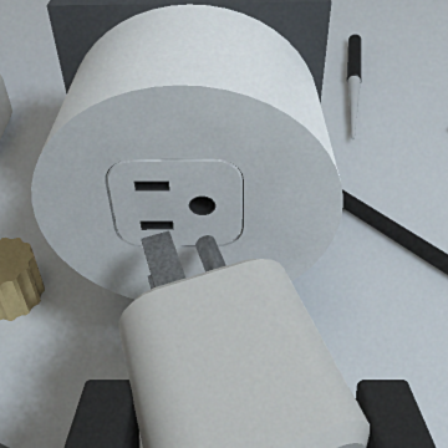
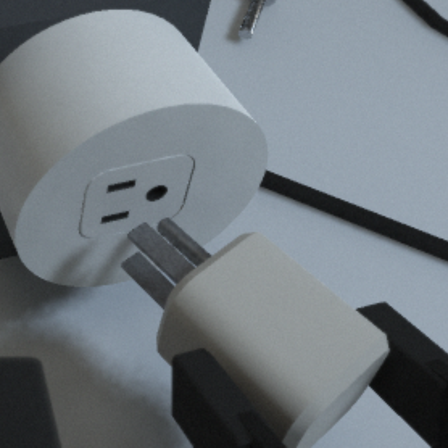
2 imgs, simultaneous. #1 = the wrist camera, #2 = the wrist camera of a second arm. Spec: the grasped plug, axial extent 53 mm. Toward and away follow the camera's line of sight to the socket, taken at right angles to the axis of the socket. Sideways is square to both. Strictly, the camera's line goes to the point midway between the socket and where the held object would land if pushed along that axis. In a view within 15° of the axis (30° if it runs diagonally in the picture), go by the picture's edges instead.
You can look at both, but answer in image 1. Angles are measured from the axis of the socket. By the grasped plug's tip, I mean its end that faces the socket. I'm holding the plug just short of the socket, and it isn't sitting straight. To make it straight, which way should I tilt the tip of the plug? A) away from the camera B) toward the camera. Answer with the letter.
B
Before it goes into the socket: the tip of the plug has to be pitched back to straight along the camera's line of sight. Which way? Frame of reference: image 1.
Toward the lens
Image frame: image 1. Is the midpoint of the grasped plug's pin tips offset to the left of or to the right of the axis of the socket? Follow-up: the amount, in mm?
right, 1.6 mm
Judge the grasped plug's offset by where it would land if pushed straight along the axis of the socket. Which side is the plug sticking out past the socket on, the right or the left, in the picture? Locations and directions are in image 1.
right
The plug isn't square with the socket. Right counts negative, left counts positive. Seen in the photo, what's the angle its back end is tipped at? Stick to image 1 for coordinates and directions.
-19°
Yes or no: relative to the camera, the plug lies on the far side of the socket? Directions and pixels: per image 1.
Yes
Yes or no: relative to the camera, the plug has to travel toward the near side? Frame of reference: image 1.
Yes
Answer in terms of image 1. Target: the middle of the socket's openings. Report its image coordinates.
(176, 206)
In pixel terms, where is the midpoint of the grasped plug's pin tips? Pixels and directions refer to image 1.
(180, 248)
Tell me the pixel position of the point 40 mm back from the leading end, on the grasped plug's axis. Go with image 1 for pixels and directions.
(243, 423)
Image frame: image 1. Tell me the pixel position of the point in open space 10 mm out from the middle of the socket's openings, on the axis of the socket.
(173, 239)
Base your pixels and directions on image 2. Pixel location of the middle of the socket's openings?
(136, 198)
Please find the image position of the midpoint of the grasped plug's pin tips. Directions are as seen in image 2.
(146, 234)
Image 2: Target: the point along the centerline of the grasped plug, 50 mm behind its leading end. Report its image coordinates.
(323, 399)
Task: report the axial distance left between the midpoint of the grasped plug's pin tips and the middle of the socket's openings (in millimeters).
6.3 mm
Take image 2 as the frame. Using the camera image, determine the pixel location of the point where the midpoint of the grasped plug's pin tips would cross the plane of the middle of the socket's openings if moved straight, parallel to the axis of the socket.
(134, 214)
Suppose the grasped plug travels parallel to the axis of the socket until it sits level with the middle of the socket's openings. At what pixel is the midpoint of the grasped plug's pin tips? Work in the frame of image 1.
(181, 227)
